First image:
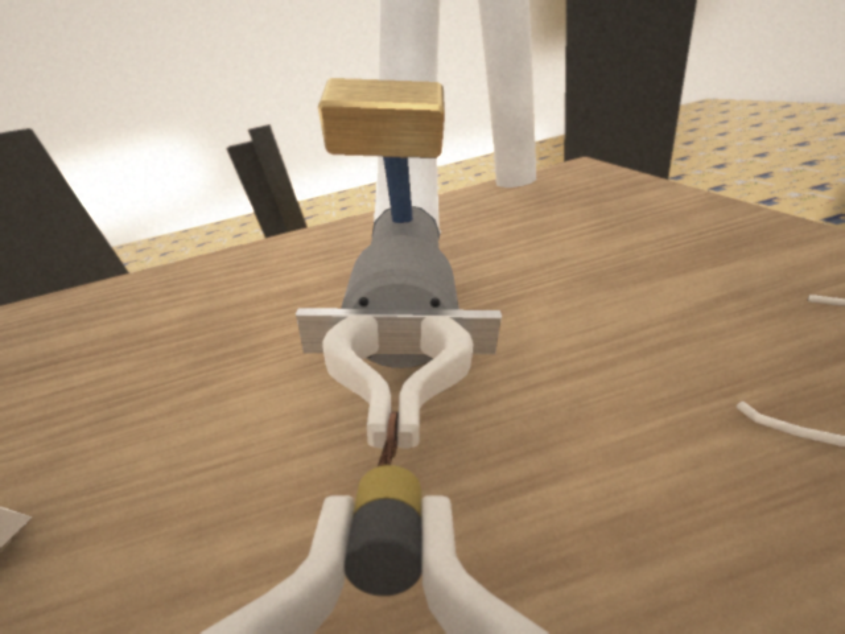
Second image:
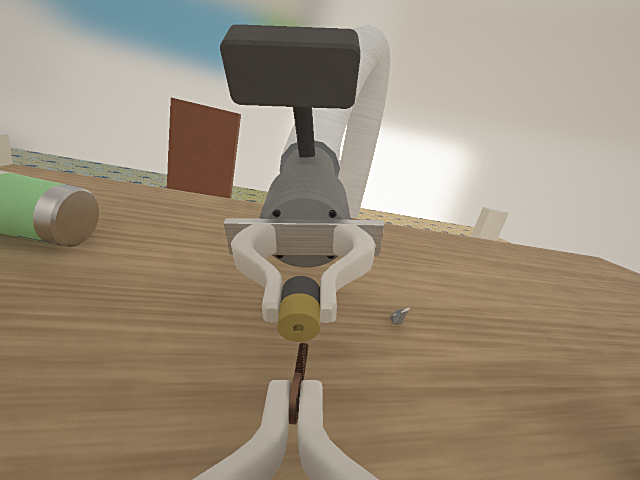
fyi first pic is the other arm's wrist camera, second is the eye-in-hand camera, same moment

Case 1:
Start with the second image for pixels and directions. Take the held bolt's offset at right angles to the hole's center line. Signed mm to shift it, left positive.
2.7 mm
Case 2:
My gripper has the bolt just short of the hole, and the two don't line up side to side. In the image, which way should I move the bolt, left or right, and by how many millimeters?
Left, 2.7 mm
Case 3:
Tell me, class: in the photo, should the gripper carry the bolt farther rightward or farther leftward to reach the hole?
It should carry it farther leftward.
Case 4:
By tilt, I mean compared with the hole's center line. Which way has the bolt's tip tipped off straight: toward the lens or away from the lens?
Toward the lens, by 5°.
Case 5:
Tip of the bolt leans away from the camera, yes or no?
No
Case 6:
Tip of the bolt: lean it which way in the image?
Left
